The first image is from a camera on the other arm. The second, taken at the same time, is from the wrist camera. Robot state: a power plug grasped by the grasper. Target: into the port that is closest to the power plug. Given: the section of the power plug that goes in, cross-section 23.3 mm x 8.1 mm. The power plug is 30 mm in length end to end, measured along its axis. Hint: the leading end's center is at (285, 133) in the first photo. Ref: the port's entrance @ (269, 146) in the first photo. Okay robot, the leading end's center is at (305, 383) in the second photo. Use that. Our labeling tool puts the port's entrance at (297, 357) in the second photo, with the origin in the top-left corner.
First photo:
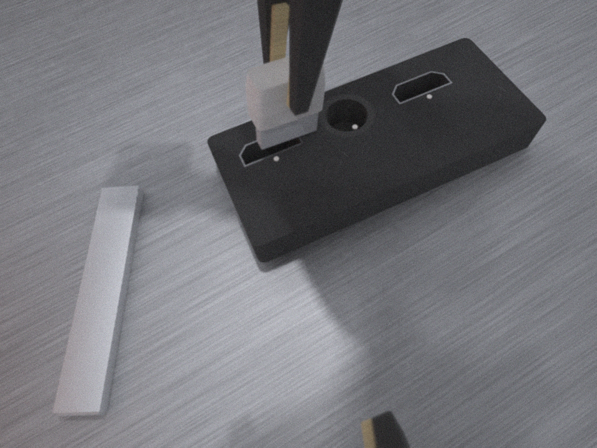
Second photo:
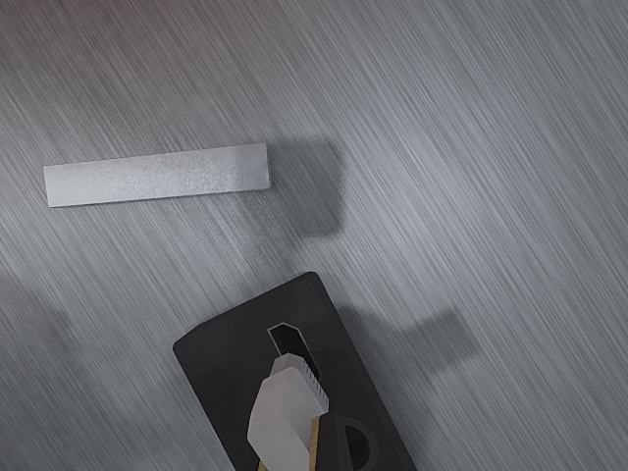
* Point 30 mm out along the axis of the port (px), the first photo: (257, 89)
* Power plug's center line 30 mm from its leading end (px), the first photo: (286, 70)
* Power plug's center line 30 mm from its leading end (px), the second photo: (291, 466)
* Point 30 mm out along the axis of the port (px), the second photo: (275, 414)
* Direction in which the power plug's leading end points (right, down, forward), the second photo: [0.07, -0.19, 0.98]
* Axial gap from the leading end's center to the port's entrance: 4 mm
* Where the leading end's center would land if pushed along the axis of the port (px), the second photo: (306, 376)
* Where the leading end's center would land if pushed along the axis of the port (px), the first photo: (286, 139)

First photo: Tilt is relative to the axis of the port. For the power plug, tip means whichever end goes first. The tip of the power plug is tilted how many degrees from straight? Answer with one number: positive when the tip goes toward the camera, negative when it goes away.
+2°

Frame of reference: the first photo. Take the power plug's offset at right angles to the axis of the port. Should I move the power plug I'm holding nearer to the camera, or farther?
I should move it nearer.

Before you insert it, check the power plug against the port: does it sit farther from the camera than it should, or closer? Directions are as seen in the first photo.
Farther

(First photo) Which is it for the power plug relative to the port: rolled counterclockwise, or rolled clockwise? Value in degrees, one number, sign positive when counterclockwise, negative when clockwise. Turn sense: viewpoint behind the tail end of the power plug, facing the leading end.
+2

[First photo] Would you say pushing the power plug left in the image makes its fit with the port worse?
No

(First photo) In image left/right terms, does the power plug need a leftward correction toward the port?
Yes

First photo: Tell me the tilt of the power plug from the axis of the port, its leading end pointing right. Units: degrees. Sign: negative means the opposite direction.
-6

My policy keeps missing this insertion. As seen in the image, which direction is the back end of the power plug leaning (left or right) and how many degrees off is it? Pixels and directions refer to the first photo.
Right, 6 degrees
